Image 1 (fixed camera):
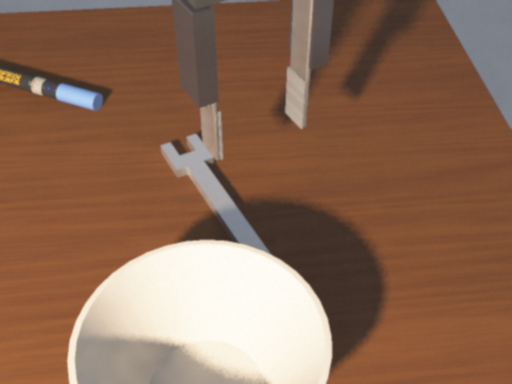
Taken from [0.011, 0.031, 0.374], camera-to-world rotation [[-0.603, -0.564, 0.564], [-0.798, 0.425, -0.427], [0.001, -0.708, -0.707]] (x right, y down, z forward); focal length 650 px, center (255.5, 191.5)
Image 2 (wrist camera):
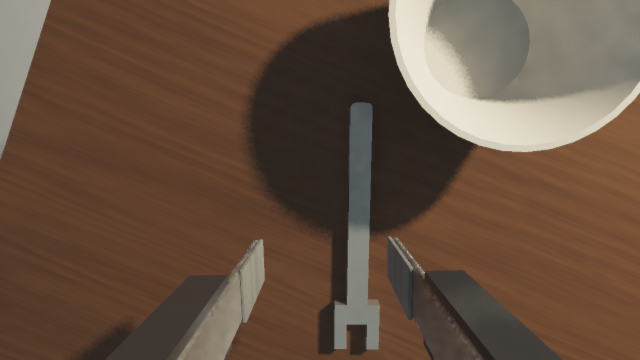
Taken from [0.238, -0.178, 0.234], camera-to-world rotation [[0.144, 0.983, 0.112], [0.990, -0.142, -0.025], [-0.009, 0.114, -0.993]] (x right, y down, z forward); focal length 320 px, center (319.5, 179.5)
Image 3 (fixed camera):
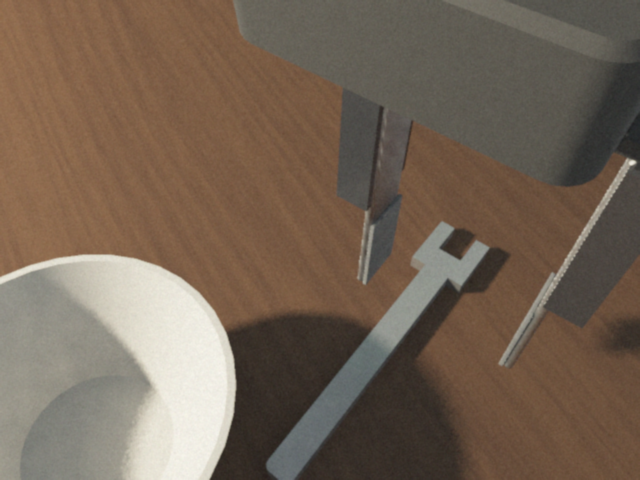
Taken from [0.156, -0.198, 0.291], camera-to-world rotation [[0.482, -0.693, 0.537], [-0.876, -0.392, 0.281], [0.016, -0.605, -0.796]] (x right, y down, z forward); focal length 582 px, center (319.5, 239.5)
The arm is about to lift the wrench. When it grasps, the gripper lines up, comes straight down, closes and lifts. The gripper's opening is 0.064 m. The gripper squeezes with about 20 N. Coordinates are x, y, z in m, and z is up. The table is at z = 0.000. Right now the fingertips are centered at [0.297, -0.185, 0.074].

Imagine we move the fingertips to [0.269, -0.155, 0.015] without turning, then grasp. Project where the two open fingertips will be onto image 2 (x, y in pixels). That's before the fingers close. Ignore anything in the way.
[315, 183] and [408, 181]

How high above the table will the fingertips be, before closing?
0.015 m

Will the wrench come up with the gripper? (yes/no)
no

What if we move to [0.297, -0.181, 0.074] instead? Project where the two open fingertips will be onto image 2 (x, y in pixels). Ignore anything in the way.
[270, 258] and [393, 256]

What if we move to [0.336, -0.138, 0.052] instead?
[357, 297] and [465, 295]

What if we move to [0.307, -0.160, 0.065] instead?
[314, 264] and [432, 262]

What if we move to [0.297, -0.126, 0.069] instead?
[374, 241] and [495, 238]

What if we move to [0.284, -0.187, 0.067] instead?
[258, 232] and [377, 229]

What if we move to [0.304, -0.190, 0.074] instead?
[256, 272] and [378, 270]

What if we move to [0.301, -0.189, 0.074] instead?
[256, 268] and [379, 266]

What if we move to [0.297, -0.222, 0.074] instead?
[193, 269] and [316, 266]
